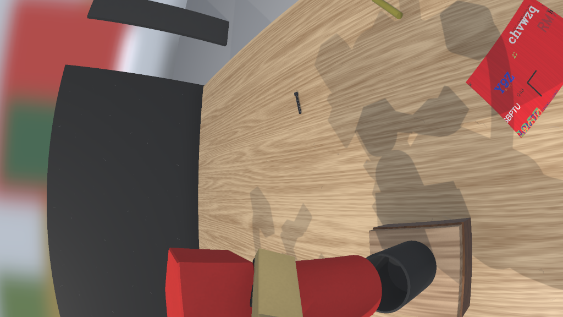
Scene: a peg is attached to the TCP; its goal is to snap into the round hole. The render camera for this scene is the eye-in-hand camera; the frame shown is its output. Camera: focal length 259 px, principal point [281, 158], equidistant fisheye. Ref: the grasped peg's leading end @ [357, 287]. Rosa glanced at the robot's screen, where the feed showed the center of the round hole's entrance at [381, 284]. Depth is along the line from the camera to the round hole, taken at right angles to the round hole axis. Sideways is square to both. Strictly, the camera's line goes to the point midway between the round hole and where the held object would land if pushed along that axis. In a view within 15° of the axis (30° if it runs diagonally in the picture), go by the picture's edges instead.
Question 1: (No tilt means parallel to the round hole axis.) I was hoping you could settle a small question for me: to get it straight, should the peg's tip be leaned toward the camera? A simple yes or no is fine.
No

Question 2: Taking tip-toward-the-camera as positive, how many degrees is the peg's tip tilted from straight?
2 degrees

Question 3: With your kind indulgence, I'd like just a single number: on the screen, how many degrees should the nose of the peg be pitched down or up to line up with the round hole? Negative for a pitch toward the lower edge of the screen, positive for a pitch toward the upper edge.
+7°

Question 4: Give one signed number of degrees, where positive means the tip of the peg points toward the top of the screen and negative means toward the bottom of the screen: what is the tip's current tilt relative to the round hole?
-7

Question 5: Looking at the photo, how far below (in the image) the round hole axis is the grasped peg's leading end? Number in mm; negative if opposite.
-4

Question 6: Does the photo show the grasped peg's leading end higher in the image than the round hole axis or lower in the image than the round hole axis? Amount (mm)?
4 mm higher
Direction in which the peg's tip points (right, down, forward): [0.86, 0.15, 0.49]
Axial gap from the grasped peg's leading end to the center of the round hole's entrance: 21 mm
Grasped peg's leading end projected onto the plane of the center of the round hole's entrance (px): [382, 275]
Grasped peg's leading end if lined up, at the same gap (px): [356, 296]
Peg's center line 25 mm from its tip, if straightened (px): [318, 303]
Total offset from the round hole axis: 5 mm
